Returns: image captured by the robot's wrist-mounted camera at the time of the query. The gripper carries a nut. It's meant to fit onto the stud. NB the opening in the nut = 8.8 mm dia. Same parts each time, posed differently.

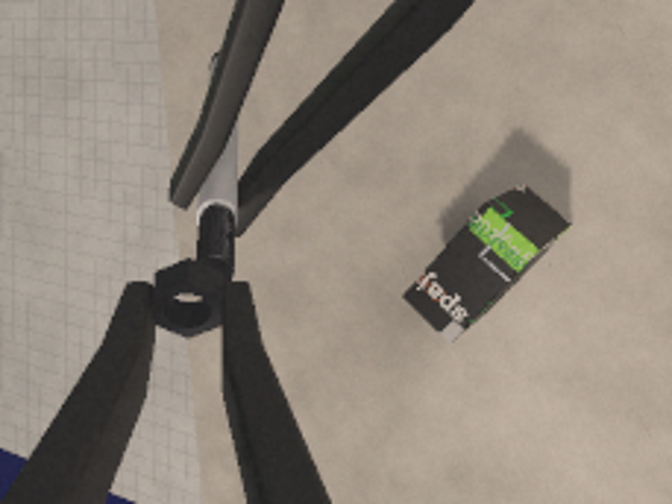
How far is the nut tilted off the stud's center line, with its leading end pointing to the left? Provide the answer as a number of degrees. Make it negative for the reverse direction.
1
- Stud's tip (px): (214, 273)
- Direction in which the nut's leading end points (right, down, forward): [0.01, -0.59, 0.81]

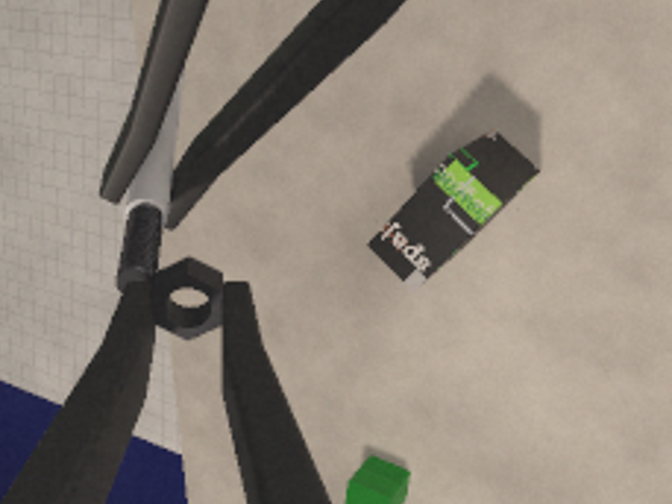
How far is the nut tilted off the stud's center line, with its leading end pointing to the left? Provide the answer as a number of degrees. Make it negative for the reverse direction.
-1
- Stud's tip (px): (135, 283)
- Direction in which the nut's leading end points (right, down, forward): [0.01, -0.43, 0.90]
